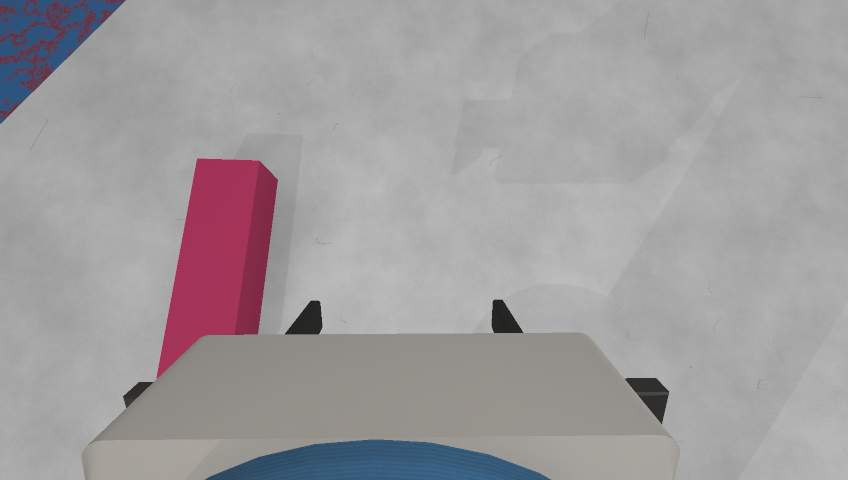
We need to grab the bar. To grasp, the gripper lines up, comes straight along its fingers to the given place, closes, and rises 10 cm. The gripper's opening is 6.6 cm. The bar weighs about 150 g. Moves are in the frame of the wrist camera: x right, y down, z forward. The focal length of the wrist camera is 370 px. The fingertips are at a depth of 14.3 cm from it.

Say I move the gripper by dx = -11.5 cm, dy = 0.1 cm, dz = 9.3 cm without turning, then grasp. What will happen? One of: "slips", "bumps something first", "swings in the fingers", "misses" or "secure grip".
secure grip
